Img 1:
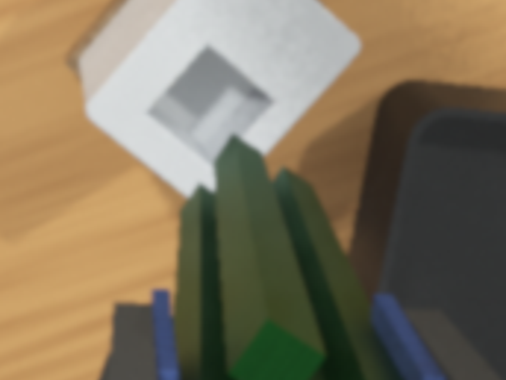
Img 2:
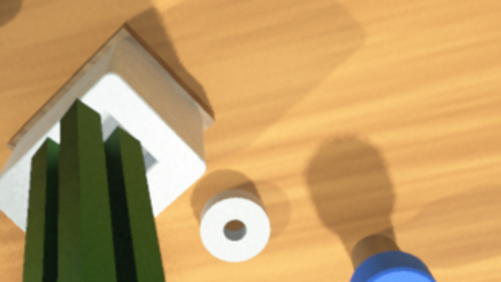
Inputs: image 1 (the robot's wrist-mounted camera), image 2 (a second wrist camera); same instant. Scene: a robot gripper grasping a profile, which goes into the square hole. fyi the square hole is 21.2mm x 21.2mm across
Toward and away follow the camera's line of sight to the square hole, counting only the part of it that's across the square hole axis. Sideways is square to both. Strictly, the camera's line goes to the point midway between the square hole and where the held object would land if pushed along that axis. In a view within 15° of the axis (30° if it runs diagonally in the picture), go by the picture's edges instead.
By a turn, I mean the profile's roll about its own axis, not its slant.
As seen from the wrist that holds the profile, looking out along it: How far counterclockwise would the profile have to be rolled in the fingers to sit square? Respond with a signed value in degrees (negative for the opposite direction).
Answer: 31.5
